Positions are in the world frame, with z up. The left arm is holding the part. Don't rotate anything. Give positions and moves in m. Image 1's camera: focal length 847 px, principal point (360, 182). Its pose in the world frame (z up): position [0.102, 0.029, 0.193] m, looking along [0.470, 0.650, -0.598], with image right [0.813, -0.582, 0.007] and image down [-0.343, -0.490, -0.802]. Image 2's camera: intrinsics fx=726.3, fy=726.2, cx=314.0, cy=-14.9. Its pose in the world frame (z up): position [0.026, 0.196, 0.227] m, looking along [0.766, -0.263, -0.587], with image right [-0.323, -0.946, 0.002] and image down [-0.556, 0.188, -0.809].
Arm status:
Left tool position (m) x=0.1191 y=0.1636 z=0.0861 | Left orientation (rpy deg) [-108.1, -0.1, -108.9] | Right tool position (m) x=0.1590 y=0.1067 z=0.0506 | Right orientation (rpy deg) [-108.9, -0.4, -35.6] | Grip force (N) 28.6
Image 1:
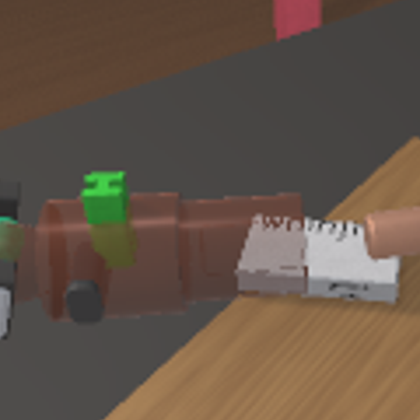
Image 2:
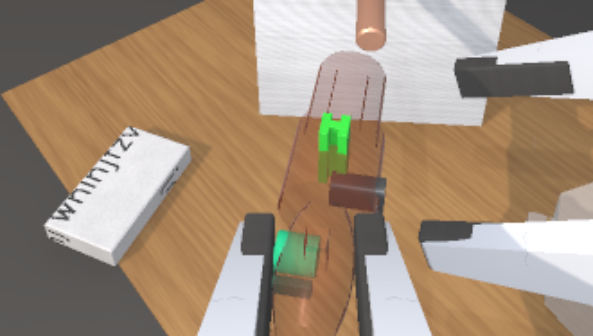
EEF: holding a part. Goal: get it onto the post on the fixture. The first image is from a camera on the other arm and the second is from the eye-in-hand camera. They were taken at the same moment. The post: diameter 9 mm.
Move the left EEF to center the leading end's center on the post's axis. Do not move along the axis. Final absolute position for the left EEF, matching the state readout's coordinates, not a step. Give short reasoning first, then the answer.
Now at x=0.1191 y=0.1636 z=0.0861
Move by x=-0.0019 y=-0.0046 z=0.0036
x: 0.1191 - 0.0019 = 0.1172
y: 0.1636 - 0.0046 = 0.1590
z: 0.0861 + 0.0036 = 0.0897
So: x=0.1172 y=0.1590 z=0.0897
